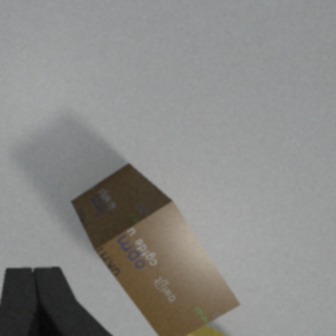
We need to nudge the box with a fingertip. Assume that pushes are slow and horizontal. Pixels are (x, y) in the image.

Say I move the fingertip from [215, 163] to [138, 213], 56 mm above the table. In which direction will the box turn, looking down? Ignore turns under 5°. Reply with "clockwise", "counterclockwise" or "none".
counterclockwise
